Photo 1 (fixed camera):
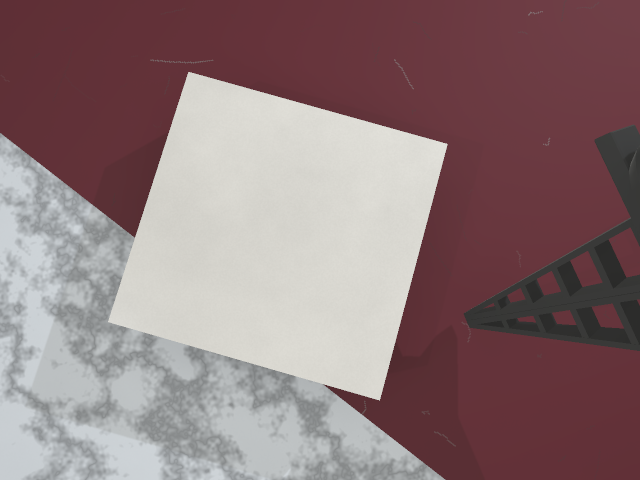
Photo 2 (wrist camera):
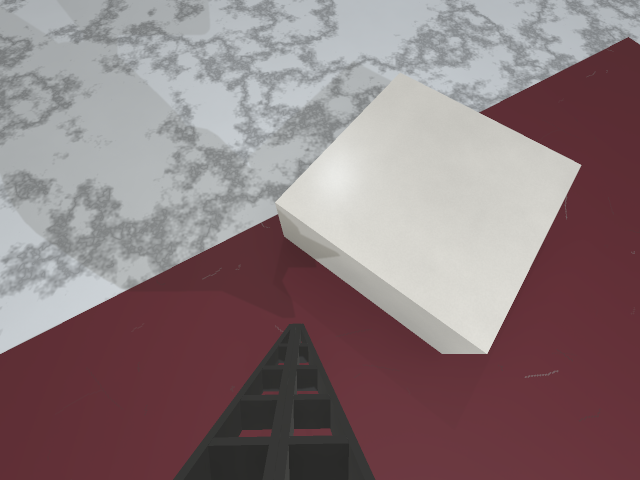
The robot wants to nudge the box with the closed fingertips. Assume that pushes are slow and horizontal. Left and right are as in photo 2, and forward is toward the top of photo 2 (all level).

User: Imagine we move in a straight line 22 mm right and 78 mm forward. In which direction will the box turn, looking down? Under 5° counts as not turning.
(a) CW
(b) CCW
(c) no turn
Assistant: a
